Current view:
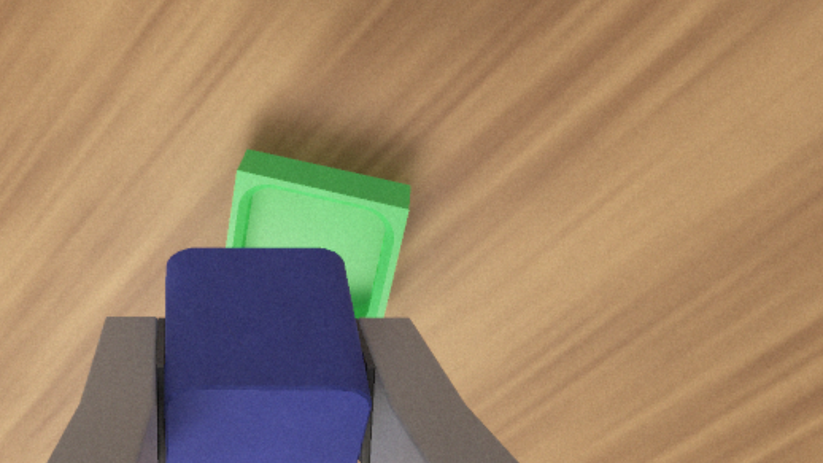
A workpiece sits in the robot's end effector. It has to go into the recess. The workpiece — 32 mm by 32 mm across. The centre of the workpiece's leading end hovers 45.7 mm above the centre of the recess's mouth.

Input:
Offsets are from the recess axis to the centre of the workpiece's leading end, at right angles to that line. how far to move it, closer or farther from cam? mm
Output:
farther, 17.8 mm
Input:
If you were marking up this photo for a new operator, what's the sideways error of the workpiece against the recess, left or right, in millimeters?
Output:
Left, 8.6 mm
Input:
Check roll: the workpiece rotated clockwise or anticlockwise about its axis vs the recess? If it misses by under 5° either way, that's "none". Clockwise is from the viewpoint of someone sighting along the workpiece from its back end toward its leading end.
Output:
none
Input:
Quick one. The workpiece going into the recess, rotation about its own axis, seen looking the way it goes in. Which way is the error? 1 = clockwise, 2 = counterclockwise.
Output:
2
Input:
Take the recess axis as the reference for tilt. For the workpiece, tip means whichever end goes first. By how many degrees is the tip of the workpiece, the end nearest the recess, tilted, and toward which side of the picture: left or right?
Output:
18.6° to the left
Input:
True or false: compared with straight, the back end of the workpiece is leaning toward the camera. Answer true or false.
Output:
false
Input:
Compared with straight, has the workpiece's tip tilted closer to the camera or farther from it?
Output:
Closer to the camera.
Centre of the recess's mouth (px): [307, 261]
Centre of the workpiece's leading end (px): [251, 301]
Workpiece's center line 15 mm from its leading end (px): [258, 373]
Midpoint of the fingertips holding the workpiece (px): [256, 365]
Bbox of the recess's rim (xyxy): [232, 186, 389, 334]
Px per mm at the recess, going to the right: 4.3
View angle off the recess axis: 33.4°
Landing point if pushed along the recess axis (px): [290, 188]
